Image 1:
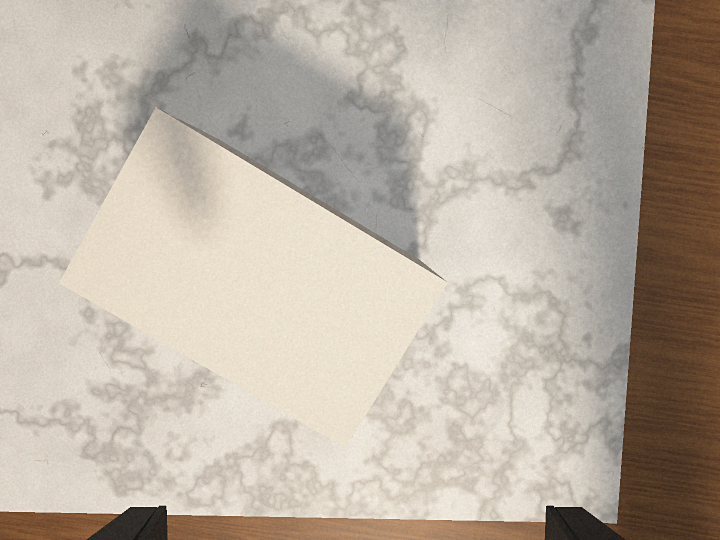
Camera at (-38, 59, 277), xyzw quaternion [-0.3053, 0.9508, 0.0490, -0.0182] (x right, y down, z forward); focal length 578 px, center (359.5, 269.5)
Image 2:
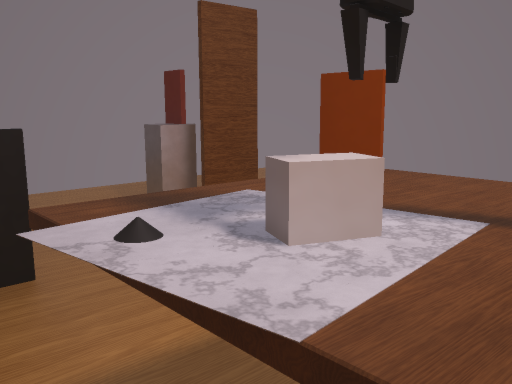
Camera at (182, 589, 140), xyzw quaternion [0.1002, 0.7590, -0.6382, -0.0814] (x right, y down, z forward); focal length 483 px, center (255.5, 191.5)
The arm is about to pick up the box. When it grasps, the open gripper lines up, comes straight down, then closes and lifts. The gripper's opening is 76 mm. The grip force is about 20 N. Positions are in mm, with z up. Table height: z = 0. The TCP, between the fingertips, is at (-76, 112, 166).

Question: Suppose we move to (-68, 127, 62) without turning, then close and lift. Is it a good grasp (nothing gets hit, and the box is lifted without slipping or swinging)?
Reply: No.

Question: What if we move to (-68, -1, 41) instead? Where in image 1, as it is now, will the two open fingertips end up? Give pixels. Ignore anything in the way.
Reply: (410, 131) and (599, 132)

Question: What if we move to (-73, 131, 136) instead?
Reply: (156, 518) and (452, 518)

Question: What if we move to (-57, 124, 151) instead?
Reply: (94, 492) and (428, 492)

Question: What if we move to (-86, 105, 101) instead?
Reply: (274, 418) and (516, 419)
